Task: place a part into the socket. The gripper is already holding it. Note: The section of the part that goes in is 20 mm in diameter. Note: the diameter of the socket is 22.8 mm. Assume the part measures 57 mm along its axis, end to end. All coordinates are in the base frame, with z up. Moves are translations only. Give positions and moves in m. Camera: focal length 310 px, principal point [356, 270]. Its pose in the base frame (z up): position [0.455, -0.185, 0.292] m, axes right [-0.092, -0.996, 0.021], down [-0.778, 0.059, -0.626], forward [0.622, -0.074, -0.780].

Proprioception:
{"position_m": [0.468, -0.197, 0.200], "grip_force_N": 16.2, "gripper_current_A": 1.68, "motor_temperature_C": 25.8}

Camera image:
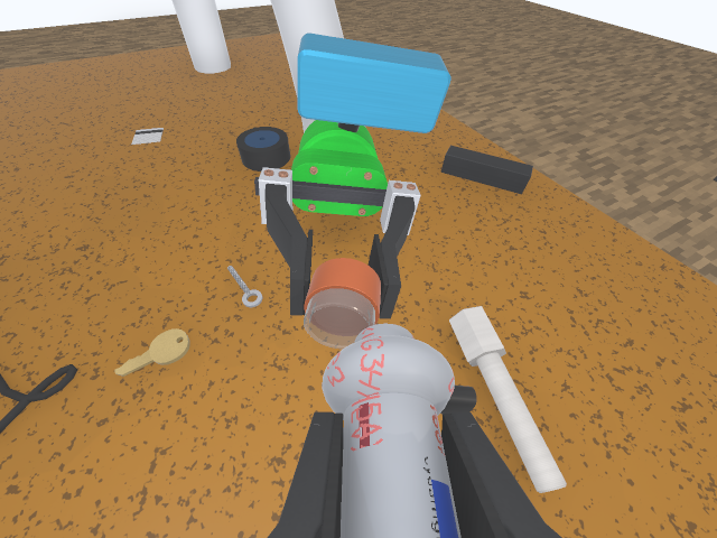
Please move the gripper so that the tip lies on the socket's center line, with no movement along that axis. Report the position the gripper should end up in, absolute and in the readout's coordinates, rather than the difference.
[0.470, -0.180, 0.193]

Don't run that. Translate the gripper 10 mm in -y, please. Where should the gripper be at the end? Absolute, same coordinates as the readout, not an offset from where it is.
[0.468, -0.207, 0.200]
